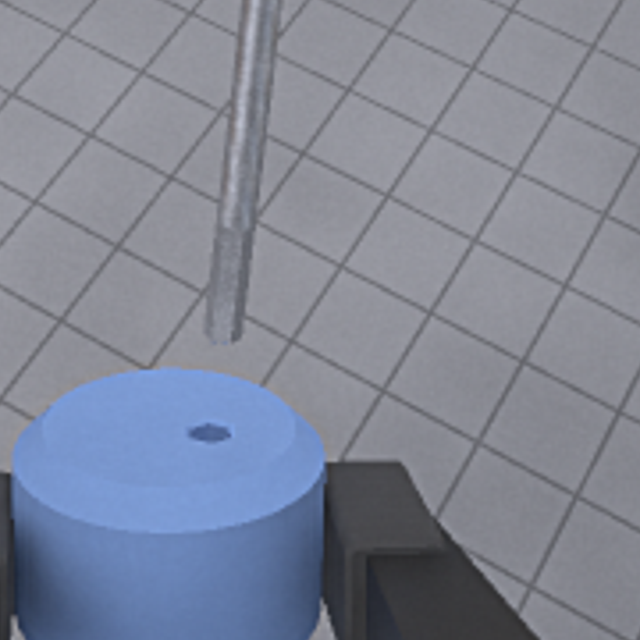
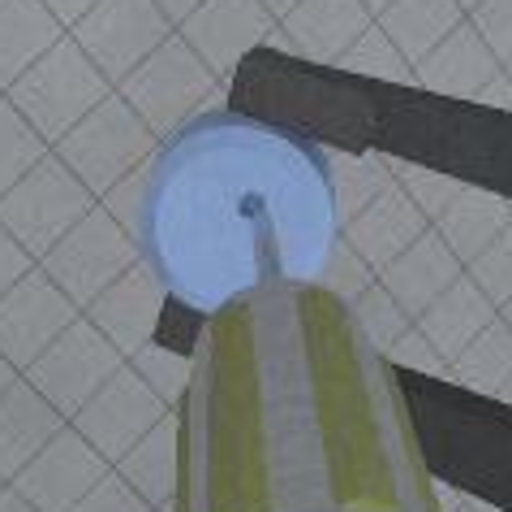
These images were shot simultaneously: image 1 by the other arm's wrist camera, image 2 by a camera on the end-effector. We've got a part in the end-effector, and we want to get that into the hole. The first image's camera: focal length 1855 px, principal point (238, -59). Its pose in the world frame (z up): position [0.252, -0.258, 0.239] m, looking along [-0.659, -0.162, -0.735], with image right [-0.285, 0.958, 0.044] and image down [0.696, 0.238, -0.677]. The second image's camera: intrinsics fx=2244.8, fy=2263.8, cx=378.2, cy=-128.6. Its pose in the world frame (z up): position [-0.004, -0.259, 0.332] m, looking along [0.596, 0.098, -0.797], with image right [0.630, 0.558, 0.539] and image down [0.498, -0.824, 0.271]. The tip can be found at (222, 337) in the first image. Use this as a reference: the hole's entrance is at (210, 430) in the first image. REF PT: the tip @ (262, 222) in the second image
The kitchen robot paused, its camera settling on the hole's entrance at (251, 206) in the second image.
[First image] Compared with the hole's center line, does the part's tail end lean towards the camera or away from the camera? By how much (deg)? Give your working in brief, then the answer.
If it were straight, the part would be seen about 66° from end-on
It's seen about 63° from end-on
Its tail end leans 66 - 63 = 3° towards the camera, so its tip points away from the camera
Answer: Towards, 3 deg
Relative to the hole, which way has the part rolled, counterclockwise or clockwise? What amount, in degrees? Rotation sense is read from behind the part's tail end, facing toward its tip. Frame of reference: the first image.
Hard to tell from this view: probably between 4 deg counterclockwise and 47 deg counterclockwise. I'd look again from closer, or from another side.
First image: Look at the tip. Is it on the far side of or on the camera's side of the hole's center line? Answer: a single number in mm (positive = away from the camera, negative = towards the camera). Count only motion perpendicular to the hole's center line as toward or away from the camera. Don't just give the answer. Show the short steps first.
The first image: tip at (222, 337), hole at (210, 430)
The second image: tip at (262, 222), hole at (251, 206)
Let g be the gap along the axis, d the offset away from the first image's camera, and s the offset to the right in the first image
s ≈ 0.9 mm
In the first image it looks 7.1 mm out along the axis: 0.89 g + 0.45 d = 7.1
In the second image it looks 1.9 mm across the axis (right is positive): -0.99 d + 0.14 s = 1.9
Solving: g = 8.9 mm, d = -1.8 mm
Answer: -1.8
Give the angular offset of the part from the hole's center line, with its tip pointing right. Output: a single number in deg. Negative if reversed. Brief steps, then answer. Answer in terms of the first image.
Tip at (222, 337)
20 mm back along its center line: (250, 100)
If it were straight, that would be at (224, 95)
The difference has a component of 25.4 px right
At about 13.03 px/mm, that's 25.4 / 13.03 = 1.9 mm
Its tail end leans asin(1.9 / 20) = 5° that way, so its tip points left
Answer: -5
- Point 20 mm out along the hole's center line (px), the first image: (212, 196)
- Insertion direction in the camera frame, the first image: [-0.01, 0.98, 0.21]
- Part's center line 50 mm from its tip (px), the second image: (275, 314)
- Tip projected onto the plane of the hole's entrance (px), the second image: (266, 204)
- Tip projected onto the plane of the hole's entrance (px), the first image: (221, 440)
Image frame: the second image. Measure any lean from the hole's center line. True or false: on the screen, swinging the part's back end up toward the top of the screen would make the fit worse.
True
